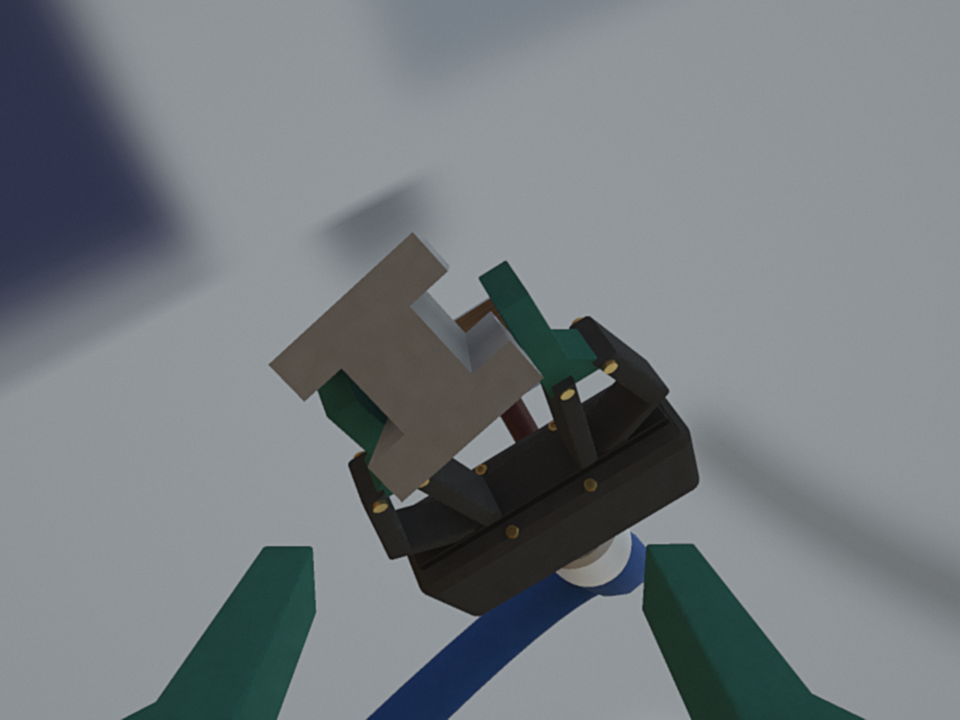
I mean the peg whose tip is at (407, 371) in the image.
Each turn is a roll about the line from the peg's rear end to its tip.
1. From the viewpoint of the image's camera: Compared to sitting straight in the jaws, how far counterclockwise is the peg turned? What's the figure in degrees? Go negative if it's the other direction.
10
